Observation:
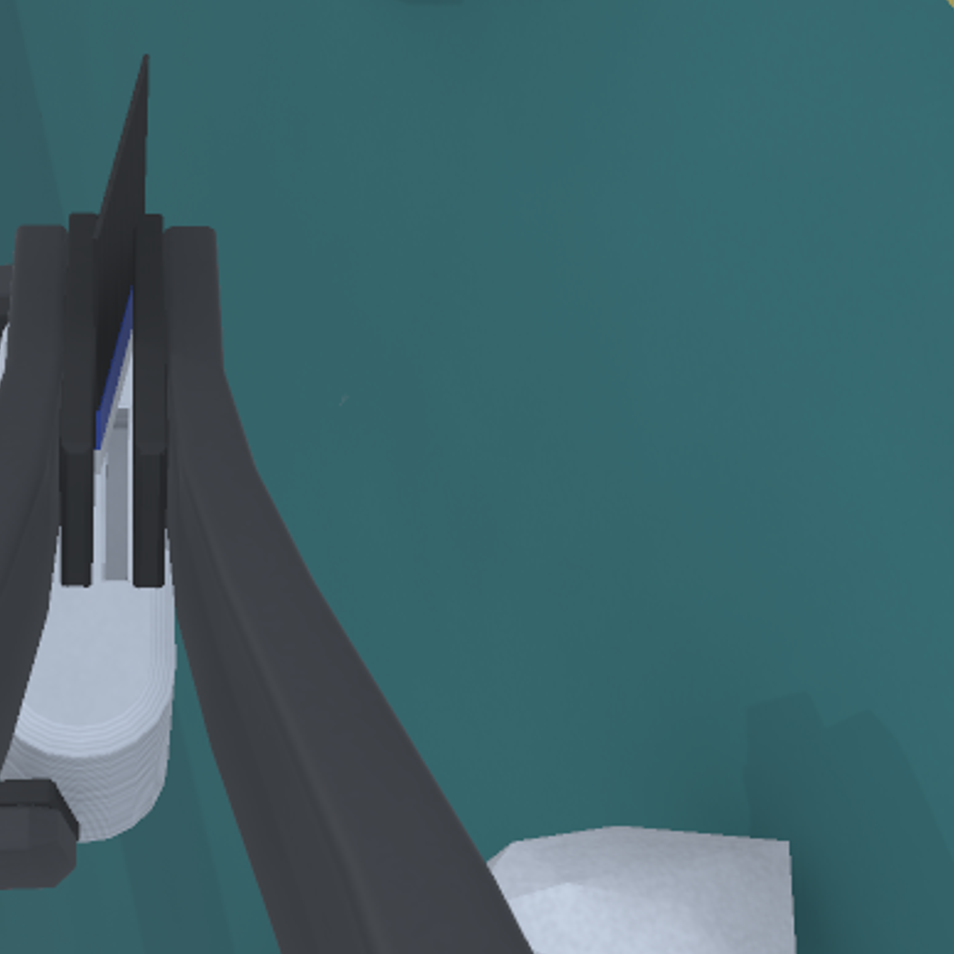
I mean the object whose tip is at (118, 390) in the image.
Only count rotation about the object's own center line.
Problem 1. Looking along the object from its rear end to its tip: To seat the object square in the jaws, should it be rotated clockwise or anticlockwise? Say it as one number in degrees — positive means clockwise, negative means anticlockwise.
-12

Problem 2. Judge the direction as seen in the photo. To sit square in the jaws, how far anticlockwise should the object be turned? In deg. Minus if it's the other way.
+12
